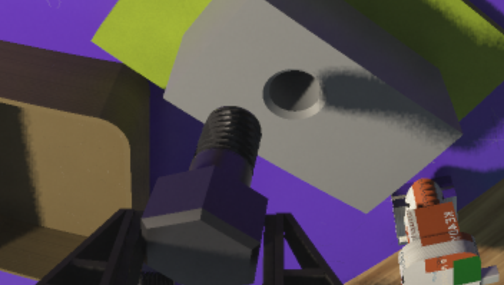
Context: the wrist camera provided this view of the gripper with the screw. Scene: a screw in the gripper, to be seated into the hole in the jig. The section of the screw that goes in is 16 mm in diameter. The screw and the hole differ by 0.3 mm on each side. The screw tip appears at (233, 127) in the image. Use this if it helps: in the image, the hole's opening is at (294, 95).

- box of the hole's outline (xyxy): [268, 73, 320, 115]
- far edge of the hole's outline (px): (292, 115)
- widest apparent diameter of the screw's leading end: 53 px
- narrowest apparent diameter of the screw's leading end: 41 px
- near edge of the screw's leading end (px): (234, 106)
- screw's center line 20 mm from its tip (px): (220, 174)
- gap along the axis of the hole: 26.9 mm
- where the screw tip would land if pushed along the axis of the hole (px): (241, 72)
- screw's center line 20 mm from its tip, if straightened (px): (226, 178)
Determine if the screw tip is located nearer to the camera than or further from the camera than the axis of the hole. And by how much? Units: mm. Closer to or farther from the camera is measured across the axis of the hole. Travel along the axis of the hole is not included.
7.3 mm nearer
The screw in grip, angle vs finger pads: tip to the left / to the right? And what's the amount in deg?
5° right
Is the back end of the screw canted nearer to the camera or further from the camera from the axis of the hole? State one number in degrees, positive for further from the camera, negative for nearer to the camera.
-3
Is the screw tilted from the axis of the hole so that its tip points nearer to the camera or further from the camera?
further
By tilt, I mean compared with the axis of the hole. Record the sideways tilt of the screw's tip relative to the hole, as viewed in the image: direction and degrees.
Right, 4°
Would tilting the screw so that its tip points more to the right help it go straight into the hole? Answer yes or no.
no
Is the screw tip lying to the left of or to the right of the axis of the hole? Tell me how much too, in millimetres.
17.3 mm left
